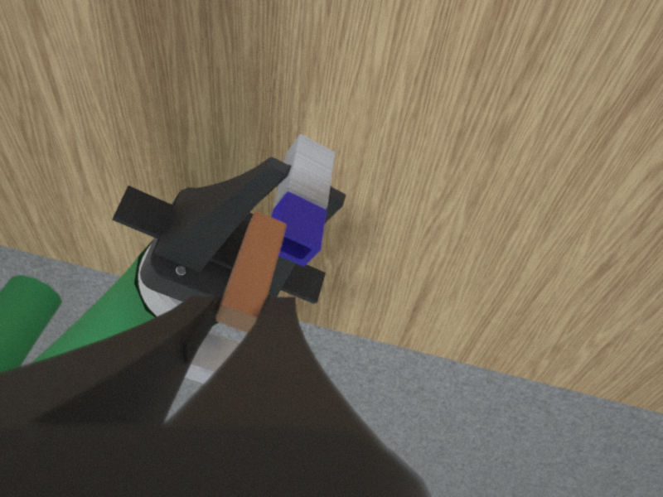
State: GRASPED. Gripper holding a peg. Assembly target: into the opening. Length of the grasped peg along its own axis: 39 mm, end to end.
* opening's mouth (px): (292, 249)
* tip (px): (267, 225)
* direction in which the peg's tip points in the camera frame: [0.11, -0.66, 0.75]
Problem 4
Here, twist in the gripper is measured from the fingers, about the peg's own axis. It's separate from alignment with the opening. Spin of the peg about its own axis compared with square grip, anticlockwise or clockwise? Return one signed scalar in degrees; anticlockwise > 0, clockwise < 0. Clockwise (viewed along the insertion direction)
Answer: -25
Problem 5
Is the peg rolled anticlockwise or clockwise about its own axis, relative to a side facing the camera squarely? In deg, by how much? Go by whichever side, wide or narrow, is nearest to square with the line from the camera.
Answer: 7° clockwise
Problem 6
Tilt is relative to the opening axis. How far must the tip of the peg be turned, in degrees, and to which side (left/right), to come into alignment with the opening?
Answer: 2 degrees, left
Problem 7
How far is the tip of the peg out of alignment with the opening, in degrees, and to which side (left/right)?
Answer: 2 degrees, right
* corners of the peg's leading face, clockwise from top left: (255, 210), (287, 224), (279, 239), (247, 226)
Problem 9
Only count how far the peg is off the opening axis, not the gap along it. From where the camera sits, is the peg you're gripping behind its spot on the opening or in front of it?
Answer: In front
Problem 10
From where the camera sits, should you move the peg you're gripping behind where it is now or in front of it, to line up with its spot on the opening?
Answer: Behind
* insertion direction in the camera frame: [0.10, -0.77, 0.63]
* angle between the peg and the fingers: 30°
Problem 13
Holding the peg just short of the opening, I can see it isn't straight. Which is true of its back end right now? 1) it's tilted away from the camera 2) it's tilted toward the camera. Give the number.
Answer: 2
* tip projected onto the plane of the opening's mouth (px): (268, 223)
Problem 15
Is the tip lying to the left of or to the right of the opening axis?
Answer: left
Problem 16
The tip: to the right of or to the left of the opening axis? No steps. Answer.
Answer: left
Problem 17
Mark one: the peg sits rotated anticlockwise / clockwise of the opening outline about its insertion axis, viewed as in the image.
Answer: anticlockwise
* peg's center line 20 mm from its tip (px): (253, 270)
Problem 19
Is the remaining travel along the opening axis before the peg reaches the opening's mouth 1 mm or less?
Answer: yes
